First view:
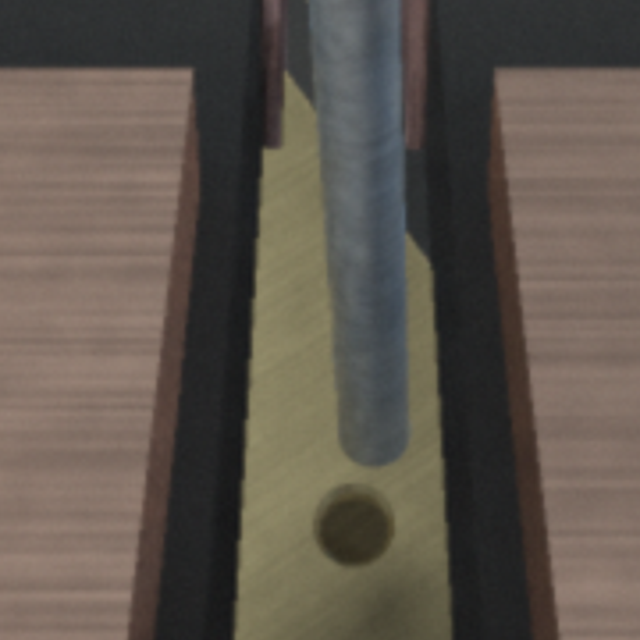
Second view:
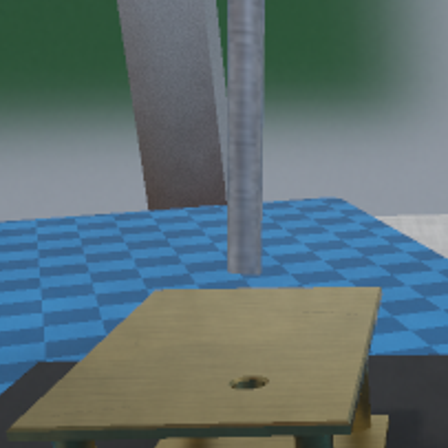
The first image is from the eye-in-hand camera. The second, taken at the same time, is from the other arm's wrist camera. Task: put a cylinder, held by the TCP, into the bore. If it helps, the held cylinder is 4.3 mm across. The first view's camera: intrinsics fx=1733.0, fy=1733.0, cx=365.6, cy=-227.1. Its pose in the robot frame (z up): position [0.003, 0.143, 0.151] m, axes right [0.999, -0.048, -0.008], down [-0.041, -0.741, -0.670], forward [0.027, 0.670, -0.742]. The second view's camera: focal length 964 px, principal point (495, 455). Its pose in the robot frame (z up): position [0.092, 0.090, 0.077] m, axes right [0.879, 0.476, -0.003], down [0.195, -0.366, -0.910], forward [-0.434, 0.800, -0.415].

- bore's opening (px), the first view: (354, 524)
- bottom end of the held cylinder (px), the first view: (374, 434)
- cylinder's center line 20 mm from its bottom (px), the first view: (364, 223)
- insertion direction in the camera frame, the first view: [0.01, 0.67, 0.74]
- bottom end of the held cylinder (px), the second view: (244, 272)
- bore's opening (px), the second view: (248, 382)
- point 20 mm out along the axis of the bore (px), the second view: (231, 236)
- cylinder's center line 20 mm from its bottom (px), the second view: (245, 110)
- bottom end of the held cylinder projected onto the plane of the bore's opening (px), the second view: (256, 384)
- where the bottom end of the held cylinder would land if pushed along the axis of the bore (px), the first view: (375, 523)
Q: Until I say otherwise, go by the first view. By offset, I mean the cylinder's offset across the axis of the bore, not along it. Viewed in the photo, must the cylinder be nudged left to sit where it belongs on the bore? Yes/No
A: Yes
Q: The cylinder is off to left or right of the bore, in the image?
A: Right
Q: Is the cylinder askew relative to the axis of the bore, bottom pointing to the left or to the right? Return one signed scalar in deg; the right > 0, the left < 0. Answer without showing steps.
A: 1
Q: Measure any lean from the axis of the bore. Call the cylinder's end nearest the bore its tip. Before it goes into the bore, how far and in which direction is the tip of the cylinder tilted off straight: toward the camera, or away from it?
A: 11° toward the camera
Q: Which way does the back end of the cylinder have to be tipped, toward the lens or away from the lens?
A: Toward the lens
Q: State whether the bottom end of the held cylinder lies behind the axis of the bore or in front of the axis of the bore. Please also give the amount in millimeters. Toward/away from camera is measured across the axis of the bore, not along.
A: 0.0 mm
